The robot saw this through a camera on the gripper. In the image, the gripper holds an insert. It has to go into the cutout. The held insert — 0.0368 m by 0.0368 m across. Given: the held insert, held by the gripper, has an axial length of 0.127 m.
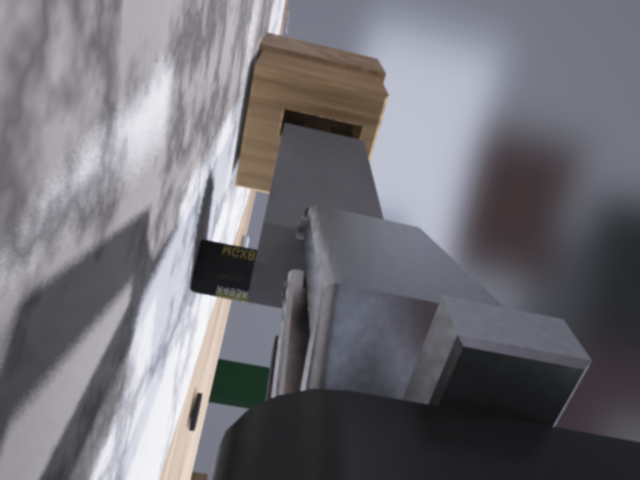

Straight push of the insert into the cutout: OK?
Yes. It's lined up and straight, so guide it straight in.
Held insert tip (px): (315, 169)
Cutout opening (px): (315, 155)
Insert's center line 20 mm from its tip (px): (315, 185)
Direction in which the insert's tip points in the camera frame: [0.00, -0.46, 0.89]
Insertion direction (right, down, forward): [0.00, -0.46, 0.89]
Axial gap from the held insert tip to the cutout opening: 18.8 mm
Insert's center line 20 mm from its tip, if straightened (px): (315, 185)
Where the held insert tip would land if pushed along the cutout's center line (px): (315, 156)
